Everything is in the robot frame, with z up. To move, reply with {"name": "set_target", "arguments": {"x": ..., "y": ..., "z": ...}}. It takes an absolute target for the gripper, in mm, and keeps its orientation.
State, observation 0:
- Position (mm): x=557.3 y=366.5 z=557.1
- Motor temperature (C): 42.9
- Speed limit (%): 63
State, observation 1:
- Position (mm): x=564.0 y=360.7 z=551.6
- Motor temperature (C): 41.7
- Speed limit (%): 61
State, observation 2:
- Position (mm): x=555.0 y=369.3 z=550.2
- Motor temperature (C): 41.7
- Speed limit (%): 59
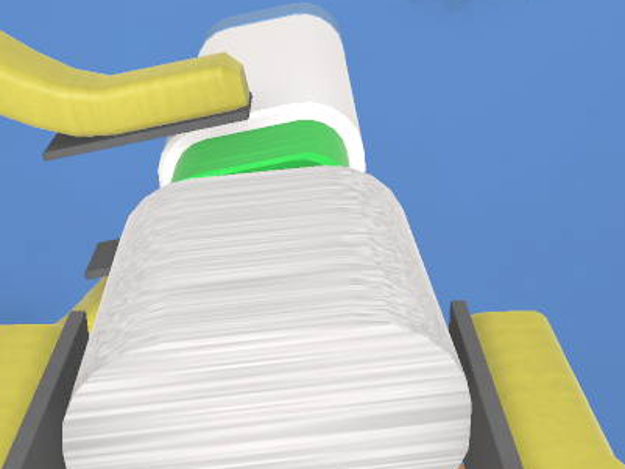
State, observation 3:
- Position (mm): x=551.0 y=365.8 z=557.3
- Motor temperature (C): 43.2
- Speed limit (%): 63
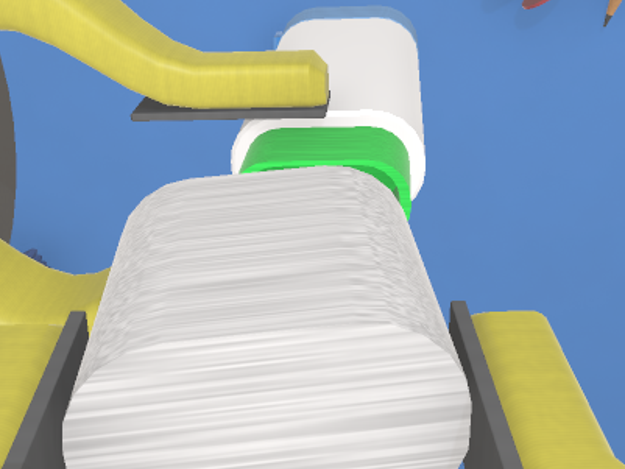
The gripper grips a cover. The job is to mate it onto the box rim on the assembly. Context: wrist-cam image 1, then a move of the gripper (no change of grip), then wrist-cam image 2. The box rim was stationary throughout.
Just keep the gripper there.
{"name": "set_target", "arguments": {"x": 551.0, "y": 365.8, "z": 557.3}}
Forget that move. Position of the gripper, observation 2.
x=555.0 y=369.3 z=550.2
